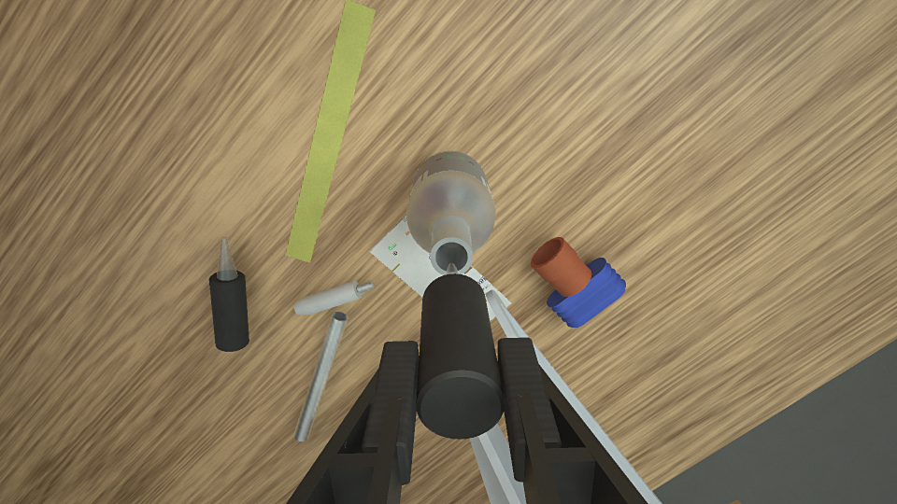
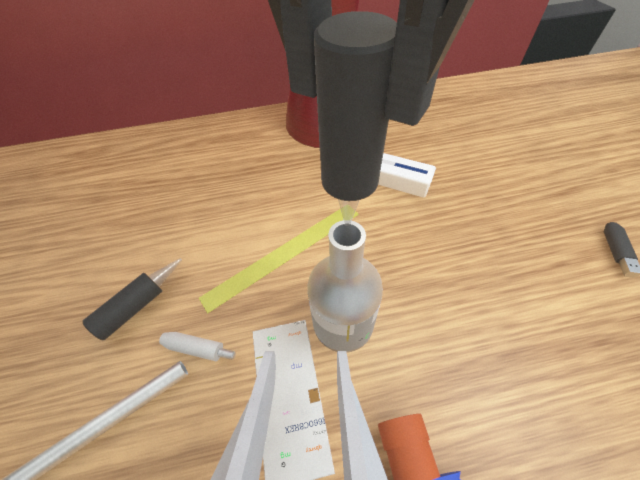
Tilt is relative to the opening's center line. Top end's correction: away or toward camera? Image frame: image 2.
away
